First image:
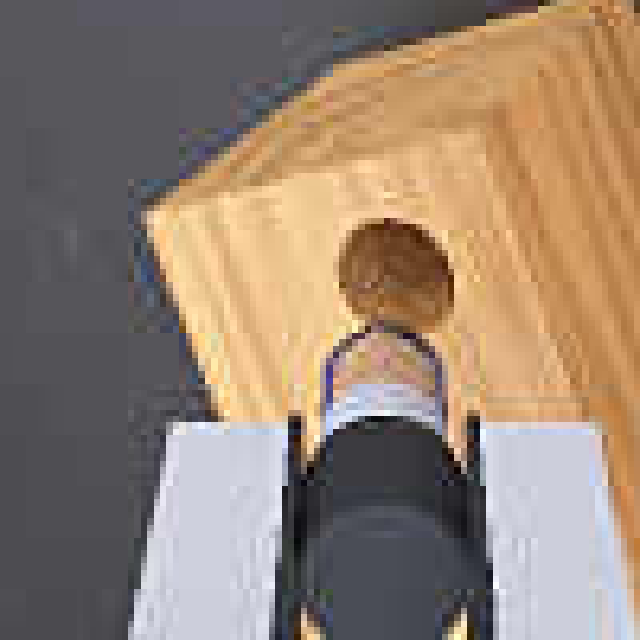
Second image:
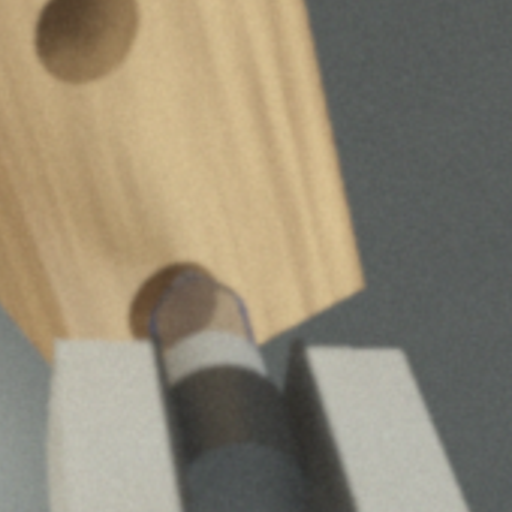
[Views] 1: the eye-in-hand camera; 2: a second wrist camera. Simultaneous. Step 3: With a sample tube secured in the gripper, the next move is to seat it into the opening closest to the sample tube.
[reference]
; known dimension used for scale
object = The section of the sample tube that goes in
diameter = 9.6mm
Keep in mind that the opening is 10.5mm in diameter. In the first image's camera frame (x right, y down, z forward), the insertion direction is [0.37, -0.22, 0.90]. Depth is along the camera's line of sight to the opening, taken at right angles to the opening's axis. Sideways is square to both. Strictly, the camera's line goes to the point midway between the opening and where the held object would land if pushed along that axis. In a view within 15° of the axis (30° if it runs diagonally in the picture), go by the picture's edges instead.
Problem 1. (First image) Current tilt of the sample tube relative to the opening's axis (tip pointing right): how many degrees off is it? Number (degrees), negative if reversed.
-17
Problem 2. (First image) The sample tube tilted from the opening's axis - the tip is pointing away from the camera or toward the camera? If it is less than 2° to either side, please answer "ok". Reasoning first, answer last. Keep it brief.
Tip at (383, 334)
30 mm back along its center line: (383, 523)
If it were straight, that would be at (225, 509)
The difference has a component of 82.3 px toward the camera
At about 11.79 px/mm, that's 82.3 / 11.79 = 7.0 mm
Its rear end leans asin(7.0 / 30) = 13° that way, so its tip points away from the camera
=> Away
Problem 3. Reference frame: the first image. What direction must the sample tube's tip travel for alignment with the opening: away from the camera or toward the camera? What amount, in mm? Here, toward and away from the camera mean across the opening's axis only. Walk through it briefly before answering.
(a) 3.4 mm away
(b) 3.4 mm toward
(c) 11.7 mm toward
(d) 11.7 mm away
The first image: tip at (383, 334), opening at (395, 278)
The second image: tip at (189, 280), opening at (173, 307)
Let g be the gap along the axis, d the offset away from the first image's camera, and s the offset to the right in the first image
s ≈ 2.4 mm
In the first image it looks 3.9 mm out along the axis: 0.52 g + 0.85 d - 0.01 s = 3.9
In the second image it looks -0.8 mm out along the axis: 0.66 g - 0.11 d - 0.74 s = -0.8
Solving: g = 2.0 mm, d = 3.4 mm
=> b
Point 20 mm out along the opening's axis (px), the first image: (297, 382)
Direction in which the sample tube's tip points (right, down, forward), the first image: [0.00, -0.23, 0.97]
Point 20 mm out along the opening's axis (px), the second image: (272, 407)
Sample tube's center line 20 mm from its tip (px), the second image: (213, 387)
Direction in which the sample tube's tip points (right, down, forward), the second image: [0.00, -0.55, 0.83]
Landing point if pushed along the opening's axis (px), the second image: (179, 271)
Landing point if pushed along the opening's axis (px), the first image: (392, 324)
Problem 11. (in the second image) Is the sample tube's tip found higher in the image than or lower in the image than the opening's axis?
Higher
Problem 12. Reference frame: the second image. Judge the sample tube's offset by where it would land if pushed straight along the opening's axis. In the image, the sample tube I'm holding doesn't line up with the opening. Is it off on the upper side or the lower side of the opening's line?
upper
